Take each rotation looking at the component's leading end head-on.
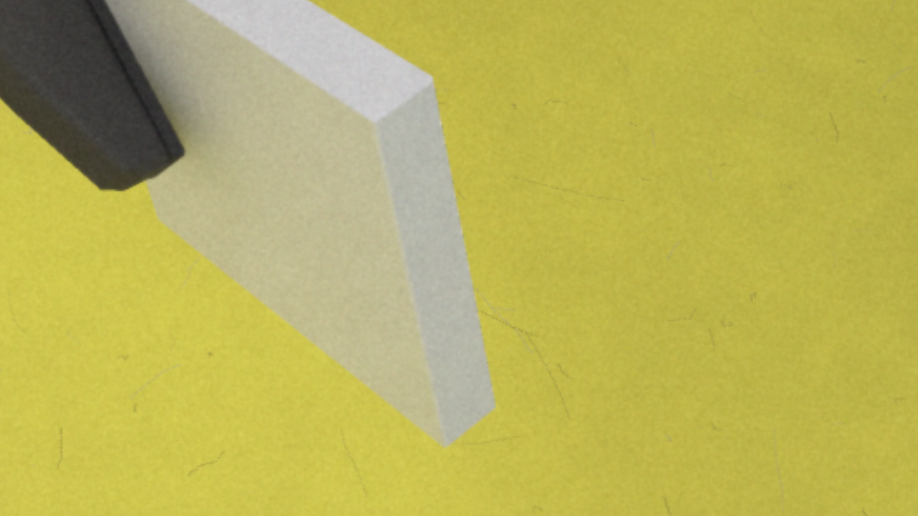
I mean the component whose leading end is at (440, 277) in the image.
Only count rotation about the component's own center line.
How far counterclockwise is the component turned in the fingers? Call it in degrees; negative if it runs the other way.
11
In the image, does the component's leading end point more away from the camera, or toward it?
toward
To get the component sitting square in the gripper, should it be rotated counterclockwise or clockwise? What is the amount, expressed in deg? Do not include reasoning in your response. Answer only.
clockwise, 11 degrees
